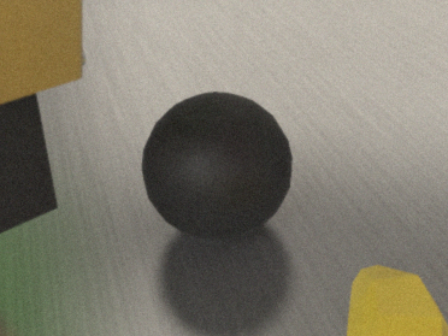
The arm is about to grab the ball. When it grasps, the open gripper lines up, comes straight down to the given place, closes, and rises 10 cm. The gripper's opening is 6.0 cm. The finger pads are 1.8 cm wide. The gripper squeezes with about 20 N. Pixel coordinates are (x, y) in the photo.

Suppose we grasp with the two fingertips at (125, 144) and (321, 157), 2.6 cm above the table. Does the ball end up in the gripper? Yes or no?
Yes
